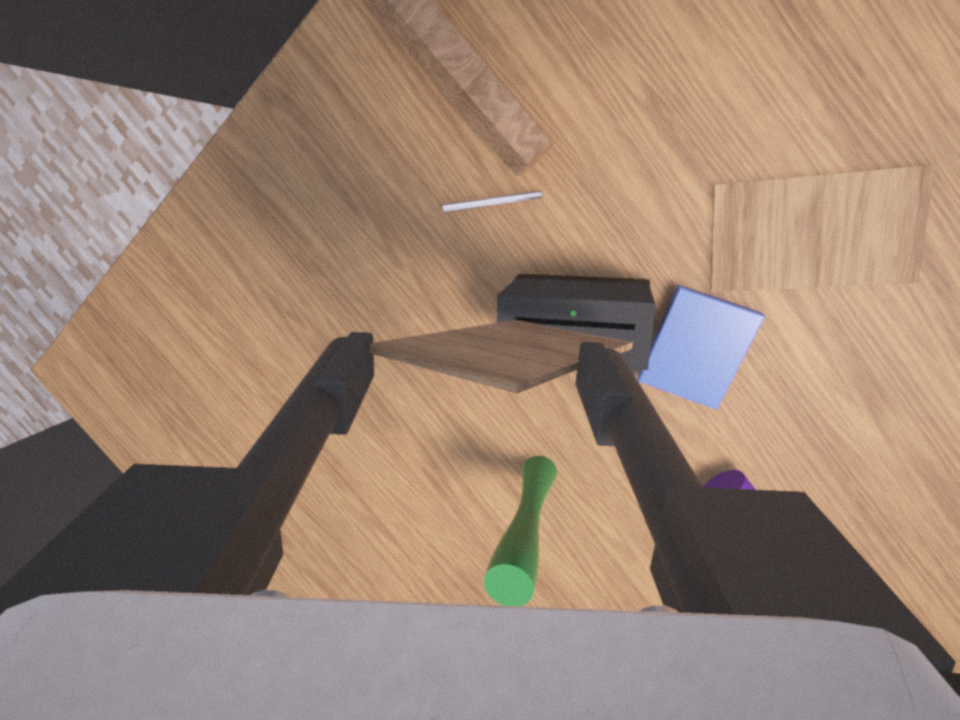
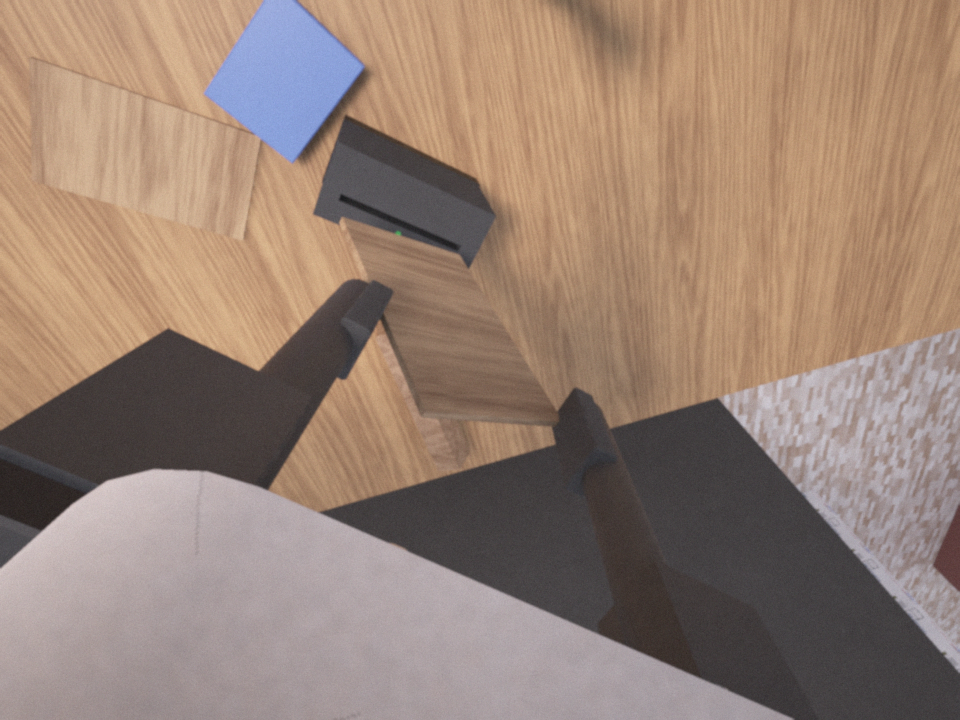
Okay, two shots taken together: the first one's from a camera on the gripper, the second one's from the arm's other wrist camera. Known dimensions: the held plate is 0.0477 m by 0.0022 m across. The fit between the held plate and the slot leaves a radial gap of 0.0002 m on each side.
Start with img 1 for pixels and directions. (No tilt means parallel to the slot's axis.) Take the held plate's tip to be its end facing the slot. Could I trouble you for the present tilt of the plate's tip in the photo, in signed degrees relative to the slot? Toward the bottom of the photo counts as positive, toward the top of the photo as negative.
+7°

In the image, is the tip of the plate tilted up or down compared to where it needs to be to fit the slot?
down

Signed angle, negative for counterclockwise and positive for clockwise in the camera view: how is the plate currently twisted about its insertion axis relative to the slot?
3°

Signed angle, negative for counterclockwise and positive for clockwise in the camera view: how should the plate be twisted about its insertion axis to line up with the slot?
-3°

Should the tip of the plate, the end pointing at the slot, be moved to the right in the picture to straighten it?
No

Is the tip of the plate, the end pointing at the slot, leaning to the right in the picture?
Yes
